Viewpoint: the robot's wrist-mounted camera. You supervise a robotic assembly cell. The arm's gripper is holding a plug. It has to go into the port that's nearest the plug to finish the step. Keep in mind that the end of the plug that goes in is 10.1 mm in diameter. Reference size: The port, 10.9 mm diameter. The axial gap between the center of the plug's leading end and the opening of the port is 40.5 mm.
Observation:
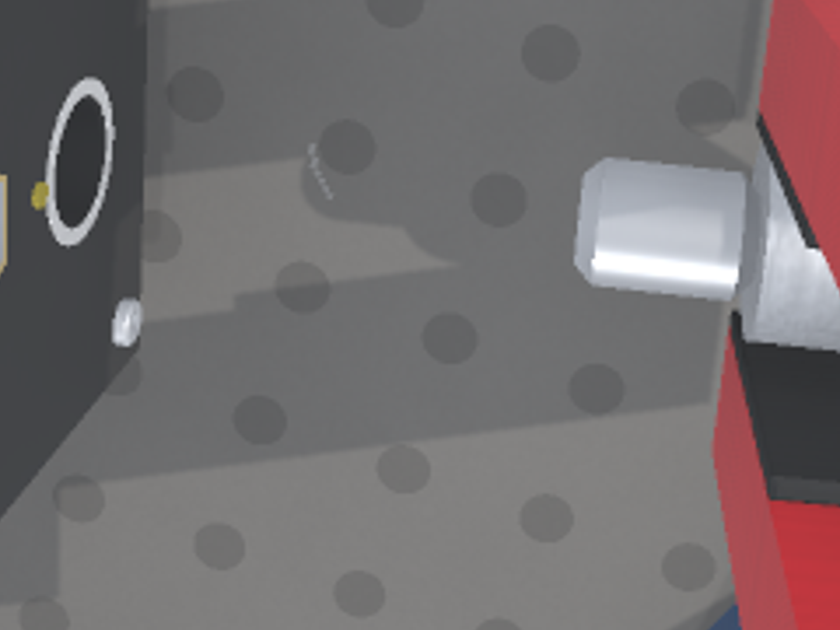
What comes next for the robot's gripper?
It's lined up and straight, so push it straight in.
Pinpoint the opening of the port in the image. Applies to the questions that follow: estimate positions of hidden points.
(81, 161)
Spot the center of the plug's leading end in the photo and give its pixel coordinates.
(579, 218)
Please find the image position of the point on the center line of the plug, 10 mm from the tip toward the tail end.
(704, 232)
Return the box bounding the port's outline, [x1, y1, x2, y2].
[53, 95, 106, 228]
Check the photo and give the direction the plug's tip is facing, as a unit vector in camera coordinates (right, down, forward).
[-0.99, -0.11, 0.04]
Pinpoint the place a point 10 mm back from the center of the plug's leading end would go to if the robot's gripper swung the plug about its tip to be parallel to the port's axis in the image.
(704, 232)
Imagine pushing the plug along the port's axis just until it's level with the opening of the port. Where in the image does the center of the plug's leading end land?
(80, 162)
